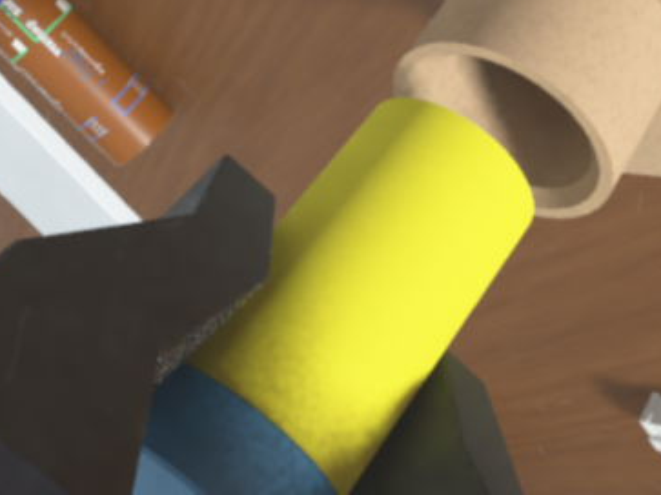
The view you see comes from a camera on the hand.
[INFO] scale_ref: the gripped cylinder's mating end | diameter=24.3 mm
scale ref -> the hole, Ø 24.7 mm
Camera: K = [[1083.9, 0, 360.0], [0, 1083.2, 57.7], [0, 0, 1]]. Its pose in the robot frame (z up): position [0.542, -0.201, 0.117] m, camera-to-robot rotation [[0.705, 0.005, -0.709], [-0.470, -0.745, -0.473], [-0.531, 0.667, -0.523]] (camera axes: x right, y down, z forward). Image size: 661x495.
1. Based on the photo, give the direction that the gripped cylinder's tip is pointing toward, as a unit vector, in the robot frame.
[0.02, -0.05, -1.00]

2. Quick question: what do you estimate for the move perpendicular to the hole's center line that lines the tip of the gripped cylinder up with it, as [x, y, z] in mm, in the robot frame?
[1.7, -2.2, 0.0]

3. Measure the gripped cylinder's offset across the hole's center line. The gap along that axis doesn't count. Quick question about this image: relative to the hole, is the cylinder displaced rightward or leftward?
It's displaced leftward.

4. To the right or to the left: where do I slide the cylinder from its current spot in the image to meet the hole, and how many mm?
To the right, 3 mm

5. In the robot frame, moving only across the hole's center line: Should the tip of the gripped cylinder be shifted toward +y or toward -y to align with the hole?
-y

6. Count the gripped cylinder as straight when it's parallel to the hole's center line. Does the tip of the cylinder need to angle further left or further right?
Further left

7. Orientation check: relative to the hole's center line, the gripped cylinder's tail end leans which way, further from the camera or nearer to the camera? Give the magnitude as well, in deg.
1 degree nearer

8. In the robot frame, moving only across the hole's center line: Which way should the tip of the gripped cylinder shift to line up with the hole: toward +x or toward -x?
+x

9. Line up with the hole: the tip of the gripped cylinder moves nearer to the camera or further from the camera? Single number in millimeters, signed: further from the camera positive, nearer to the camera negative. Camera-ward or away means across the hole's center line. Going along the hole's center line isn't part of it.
0
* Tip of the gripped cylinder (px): (448, 169)
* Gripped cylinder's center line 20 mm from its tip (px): (360, 286)
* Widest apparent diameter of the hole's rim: 189 px
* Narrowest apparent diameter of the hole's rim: 101 px
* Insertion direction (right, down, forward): [0.53, -0.67, 0.52]
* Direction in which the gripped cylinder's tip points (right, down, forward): [0.56, -0.63, 0.53]

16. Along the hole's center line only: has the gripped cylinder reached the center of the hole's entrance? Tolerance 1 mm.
No
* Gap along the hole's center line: 9 mm
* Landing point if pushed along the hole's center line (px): (480, 121)
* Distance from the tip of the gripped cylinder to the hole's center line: 3 mm
